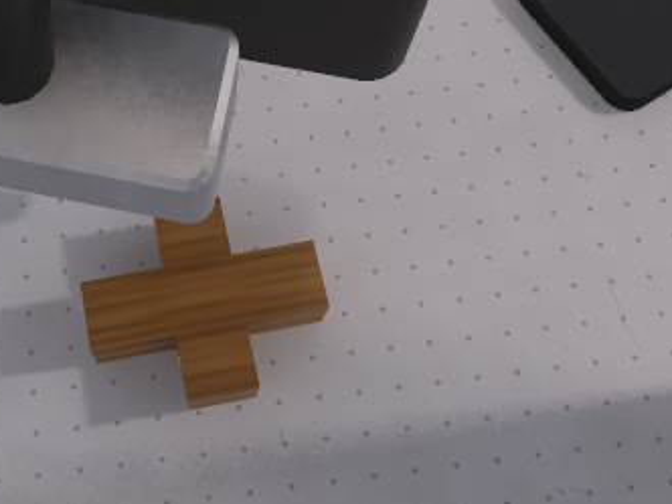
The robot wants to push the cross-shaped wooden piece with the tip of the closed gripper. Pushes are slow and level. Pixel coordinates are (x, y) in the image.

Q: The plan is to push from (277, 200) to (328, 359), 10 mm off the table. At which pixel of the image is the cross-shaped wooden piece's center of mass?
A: (204, 302)

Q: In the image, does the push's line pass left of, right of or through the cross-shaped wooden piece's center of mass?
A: Right of it

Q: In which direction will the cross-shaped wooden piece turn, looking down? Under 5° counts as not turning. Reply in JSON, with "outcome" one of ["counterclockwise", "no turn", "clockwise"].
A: {"outcome": "clockwise"}
